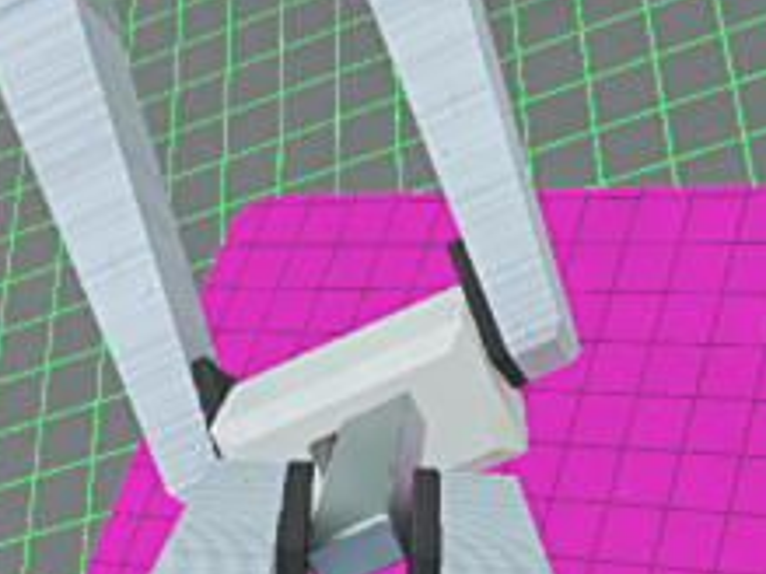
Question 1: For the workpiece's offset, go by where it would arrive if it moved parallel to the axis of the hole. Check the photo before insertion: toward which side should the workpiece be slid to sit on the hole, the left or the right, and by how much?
The left, 2.4 mm
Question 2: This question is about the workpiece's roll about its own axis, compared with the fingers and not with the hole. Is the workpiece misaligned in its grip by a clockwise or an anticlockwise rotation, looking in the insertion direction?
Anticlockwise
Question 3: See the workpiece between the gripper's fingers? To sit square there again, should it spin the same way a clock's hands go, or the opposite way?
It should spin the same way as a clock's hands, by 31.1°.
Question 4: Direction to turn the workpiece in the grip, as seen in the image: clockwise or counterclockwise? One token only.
clockwise
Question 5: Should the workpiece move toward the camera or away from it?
away
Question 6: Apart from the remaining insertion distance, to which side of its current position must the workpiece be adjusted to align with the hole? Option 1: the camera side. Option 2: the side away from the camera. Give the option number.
2
